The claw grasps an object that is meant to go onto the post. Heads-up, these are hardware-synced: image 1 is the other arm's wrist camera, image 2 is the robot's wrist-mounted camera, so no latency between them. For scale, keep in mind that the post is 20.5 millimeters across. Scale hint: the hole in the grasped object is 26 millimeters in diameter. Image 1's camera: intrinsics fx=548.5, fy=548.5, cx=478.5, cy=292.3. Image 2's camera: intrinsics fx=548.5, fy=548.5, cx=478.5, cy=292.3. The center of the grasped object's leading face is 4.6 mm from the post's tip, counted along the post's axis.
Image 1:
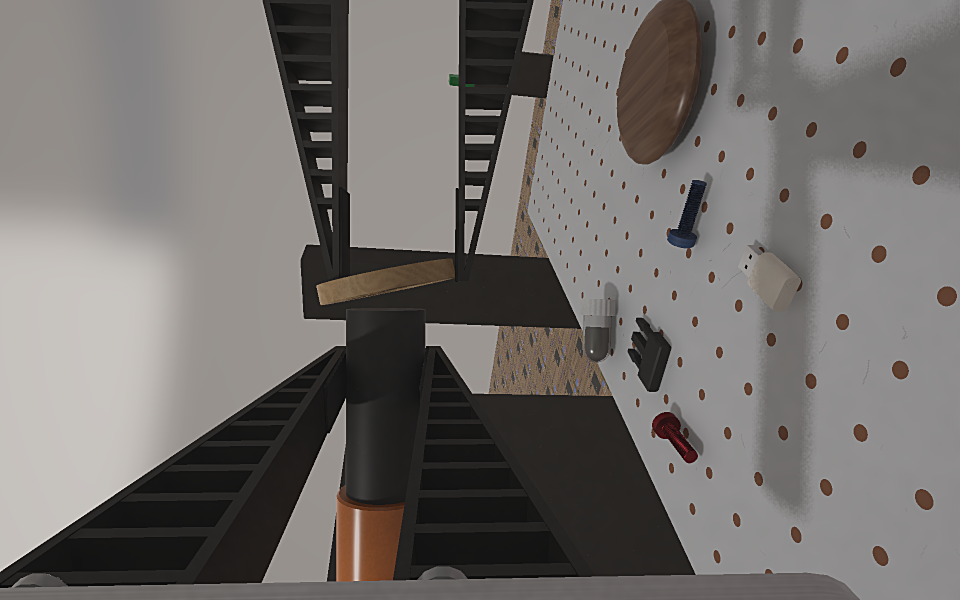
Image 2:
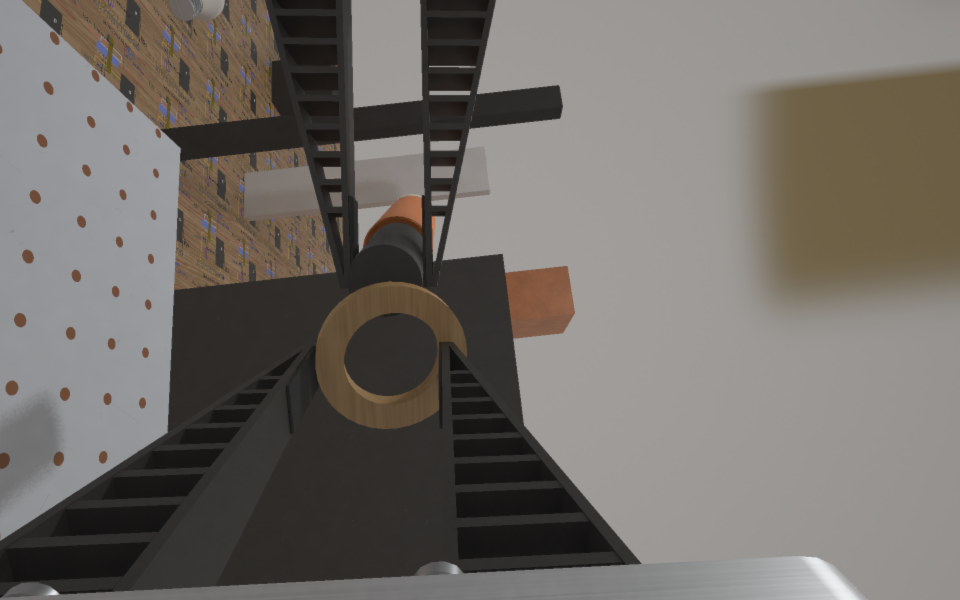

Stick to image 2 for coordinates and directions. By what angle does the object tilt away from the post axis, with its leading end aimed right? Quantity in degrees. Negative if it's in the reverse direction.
-11.2
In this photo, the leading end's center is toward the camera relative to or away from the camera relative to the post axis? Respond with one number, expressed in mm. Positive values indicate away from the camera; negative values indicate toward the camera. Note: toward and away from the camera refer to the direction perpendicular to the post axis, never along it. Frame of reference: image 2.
18
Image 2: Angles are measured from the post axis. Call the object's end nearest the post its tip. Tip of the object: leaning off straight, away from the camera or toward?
Away
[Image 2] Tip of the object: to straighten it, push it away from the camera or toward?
Toward
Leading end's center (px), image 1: [389, 291]
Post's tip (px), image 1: [386, 309]
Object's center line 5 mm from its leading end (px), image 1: [386, 274]
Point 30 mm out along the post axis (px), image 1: [386, 194]
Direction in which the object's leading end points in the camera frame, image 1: [0.20, 0.98, 0.02]
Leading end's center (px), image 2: [391, 352]
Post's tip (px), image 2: [384, 281]
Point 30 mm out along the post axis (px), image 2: [371, 311]
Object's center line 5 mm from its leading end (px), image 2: [393, 358]
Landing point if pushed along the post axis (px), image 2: [392, 346]
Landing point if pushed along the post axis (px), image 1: [389, 306]
